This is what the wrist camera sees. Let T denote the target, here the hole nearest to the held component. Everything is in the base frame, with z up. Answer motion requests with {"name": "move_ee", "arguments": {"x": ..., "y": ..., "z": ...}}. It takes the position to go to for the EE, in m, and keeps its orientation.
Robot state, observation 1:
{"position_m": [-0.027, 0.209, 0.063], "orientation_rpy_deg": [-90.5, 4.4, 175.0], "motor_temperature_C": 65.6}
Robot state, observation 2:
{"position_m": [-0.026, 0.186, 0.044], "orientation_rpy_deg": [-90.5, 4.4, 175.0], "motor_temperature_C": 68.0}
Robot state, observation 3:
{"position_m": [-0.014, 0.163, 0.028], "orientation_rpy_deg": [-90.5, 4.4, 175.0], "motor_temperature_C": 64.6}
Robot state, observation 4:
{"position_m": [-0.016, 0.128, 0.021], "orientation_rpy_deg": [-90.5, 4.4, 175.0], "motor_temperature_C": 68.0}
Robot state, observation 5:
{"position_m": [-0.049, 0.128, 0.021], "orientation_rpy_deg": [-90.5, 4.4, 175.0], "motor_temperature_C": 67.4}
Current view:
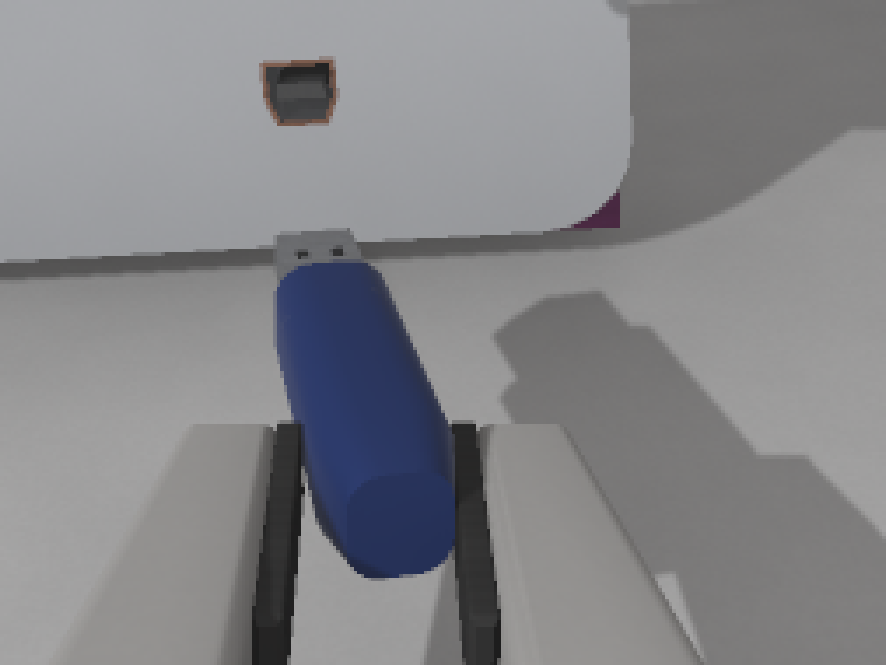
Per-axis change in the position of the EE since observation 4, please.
[-0.033, 0.000, 0.000]
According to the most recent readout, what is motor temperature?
67.4 C
